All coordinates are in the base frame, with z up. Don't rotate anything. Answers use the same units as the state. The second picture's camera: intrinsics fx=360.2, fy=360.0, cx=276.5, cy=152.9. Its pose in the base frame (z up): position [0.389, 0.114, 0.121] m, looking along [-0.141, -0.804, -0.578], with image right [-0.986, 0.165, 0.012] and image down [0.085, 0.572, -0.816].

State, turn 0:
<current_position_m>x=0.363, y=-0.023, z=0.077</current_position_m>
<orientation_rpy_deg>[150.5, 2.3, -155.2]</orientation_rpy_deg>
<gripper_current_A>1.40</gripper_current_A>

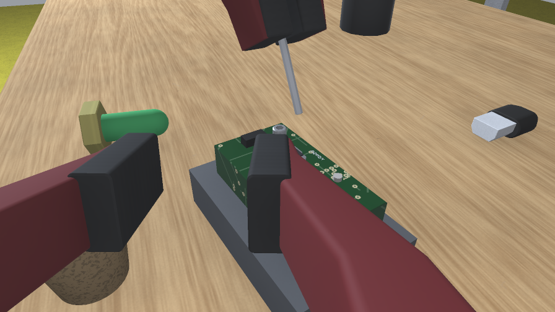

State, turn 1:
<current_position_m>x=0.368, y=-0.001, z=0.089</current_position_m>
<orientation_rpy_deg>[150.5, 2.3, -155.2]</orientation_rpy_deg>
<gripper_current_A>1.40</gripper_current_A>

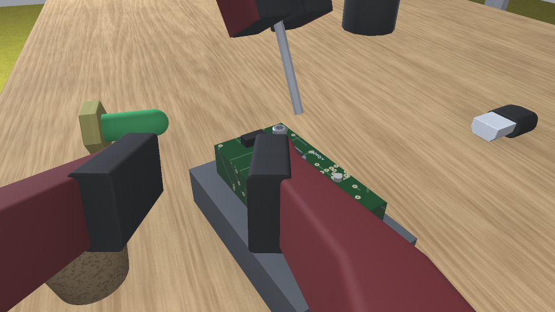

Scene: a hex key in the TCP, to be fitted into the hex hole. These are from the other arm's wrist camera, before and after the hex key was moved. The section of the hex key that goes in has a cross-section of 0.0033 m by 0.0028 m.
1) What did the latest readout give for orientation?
[150.5, 2.3, -155.2]
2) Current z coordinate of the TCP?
0.089 m
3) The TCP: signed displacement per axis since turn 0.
x=0.005, y=0.022, z=0.012
